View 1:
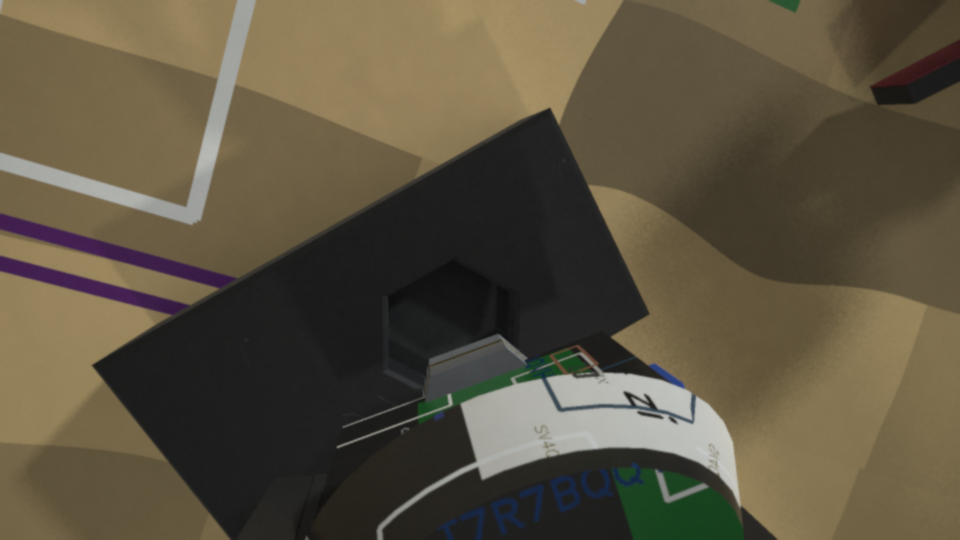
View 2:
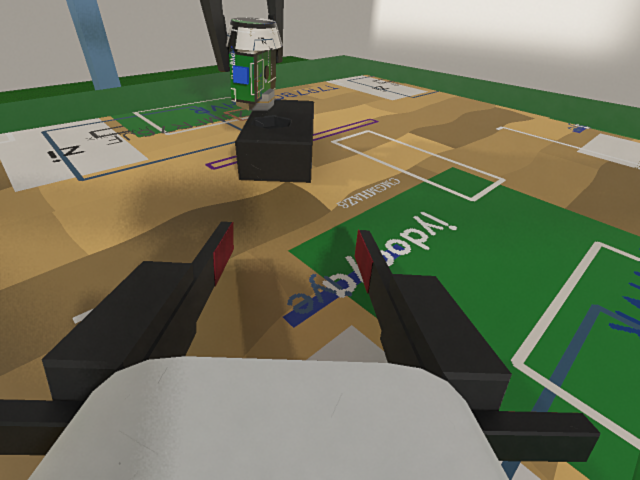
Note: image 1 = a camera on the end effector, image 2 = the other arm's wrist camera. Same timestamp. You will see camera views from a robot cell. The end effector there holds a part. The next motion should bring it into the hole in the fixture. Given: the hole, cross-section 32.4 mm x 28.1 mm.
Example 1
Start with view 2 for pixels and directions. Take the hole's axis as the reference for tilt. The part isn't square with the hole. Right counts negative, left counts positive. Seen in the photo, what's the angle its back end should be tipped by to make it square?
3°
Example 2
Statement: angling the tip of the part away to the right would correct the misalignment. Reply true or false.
true
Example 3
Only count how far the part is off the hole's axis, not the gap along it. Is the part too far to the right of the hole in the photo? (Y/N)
N
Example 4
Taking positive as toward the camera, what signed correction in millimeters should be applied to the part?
+2.4 mm
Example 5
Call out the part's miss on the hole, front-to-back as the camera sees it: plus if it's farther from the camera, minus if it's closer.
+2.4 mm
